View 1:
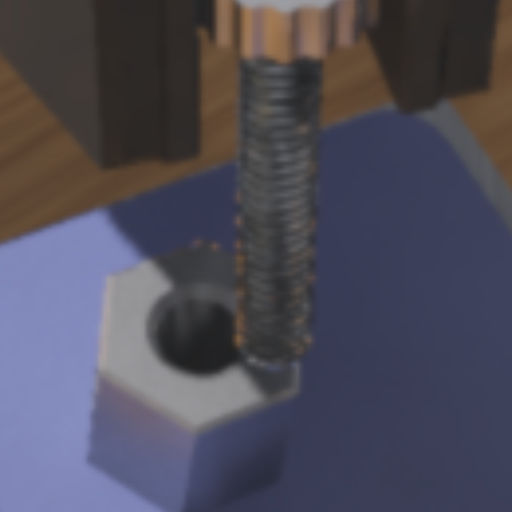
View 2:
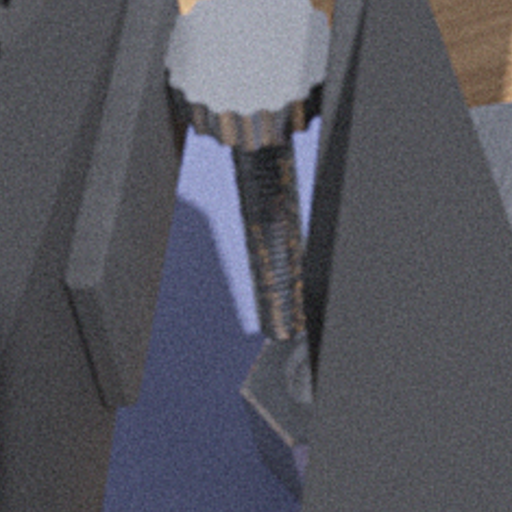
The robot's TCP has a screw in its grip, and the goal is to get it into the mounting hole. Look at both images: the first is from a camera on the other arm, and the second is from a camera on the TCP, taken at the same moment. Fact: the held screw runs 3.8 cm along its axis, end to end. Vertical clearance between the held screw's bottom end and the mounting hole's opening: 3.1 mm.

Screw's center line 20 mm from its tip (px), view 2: (268, 190)
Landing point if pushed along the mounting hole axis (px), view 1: (268, 364)
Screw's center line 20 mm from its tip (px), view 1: (278, 139)
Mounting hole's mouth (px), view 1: (201, 330)
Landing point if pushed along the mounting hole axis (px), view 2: (289, 339)
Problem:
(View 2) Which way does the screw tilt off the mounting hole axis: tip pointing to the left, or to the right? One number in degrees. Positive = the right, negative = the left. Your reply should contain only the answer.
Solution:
-3.3
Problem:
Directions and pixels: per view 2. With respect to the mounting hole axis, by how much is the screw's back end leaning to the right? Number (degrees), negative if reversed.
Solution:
3.3
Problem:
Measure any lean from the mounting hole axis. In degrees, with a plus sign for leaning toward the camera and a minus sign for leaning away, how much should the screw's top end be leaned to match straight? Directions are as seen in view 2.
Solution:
-5.4°
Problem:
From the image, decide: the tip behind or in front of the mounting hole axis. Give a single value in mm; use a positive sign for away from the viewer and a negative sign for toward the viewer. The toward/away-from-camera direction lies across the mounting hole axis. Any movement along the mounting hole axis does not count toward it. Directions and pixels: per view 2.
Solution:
4.3
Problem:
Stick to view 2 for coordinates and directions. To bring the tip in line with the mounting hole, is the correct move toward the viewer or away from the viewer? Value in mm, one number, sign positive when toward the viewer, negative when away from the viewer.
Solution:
4.3
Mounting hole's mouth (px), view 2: (327, 370)
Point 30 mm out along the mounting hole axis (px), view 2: (278, 150)
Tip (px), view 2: (284, 319)
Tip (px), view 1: (273, 338)
